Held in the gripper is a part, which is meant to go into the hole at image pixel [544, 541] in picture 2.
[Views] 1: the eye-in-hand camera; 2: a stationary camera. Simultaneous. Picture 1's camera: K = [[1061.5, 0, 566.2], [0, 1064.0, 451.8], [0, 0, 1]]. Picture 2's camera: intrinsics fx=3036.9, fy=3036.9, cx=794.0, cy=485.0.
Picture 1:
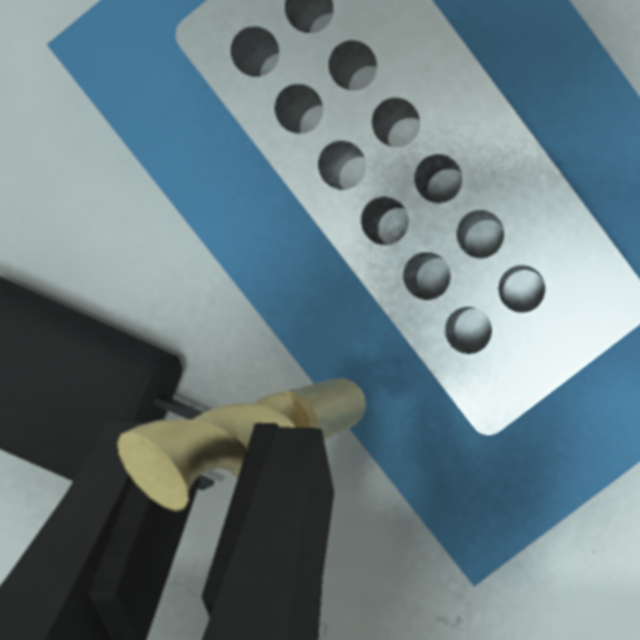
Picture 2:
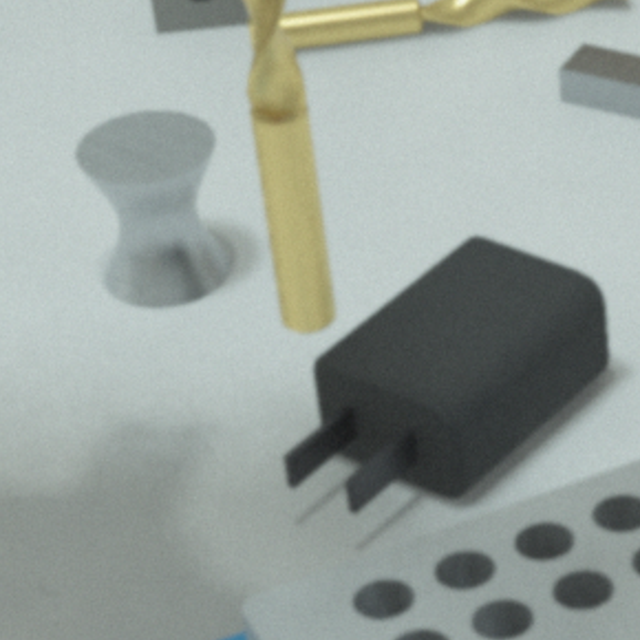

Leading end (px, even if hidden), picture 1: (341, 403)
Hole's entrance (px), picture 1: (384, 221)
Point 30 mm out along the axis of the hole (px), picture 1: (353, 201)
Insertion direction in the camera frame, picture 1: [-0.01, -0.12, 0.99]
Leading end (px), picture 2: (309, 320)
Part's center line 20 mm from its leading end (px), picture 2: (291, 199)
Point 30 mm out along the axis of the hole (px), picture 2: (529, 373)
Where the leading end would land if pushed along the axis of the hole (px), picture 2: (337, 519)
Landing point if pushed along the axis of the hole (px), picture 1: (379, 389)

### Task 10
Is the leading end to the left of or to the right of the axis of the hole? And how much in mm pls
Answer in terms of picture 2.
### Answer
29.1 mm left

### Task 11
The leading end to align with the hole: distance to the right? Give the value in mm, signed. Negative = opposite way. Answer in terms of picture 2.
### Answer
+29.1

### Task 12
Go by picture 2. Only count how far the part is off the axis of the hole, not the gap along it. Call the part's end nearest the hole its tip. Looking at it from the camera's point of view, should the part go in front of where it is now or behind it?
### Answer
front

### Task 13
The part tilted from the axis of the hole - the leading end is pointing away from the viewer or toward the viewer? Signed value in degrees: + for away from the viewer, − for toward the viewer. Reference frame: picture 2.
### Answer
0
